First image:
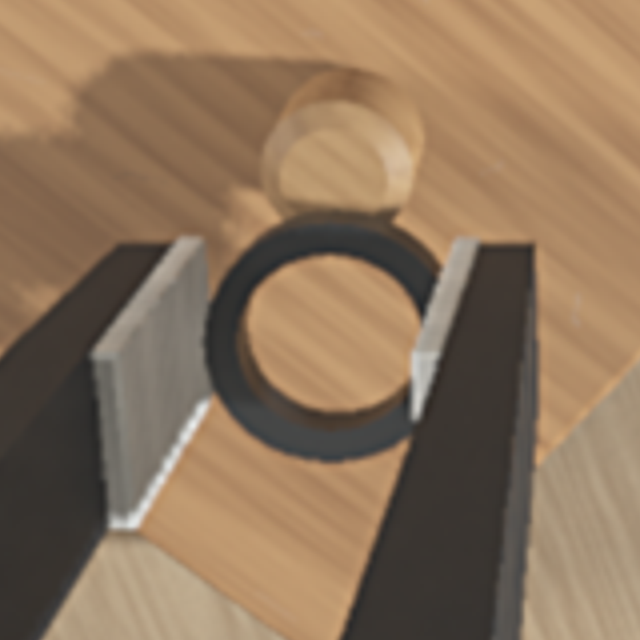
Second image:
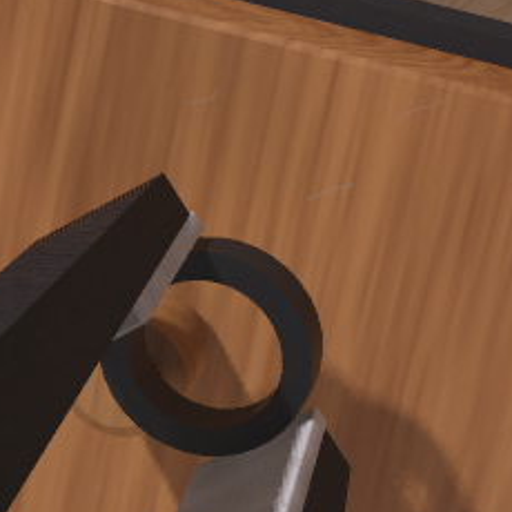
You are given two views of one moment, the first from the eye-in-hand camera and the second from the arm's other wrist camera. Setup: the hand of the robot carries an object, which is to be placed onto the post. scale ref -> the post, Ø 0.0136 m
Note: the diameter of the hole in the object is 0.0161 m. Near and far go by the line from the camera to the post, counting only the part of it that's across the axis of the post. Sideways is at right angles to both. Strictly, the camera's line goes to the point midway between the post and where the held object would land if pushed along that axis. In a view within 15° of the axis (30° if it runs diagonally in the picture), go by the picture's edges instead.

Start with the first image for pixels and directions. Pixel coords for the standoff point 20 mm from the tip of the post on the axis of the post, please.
(298, 265)
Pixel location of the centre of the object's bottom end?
(338, 326)
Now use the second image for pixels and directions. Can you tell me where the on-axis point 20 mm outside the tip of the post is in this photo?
(56, 465)
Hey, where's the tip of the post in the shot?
(117, 384)
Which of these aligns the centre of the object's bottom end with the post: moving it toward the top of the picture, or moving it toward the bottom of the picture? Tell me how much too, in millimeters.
Down, 6 mm
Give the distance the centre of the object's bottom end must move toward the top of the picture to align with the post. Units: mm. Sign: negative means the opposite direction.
-6
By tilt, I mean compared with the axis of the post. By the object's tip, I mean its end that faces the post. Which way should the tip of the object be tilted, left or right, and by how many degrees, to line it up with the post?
Left, 5 degrees
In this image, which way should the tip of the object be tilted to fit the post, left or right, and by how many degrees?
Left, 5 degrees
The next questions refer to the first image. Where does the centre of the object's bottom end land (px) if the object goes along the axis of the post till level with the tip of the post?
(341, 316)
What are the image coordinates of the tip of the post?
(333, 180)
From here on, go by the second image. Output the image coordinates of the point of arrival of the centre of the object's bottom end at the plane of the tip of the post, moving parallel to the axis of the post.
(223, 329)
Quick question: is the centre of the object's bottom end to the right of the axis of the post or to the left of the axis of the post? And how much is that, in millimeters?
Right, 12 mm
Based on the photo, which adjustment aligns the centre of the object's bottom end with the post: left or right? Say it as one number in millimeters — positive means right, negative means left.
-12
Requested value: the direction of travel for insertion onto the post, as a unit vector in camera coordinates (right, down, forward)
[0.03, -0.21, 0.98]
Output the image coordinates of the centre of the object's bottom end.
(219, 337)
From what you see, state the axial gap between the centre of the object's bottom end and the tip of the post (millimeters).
2 mm
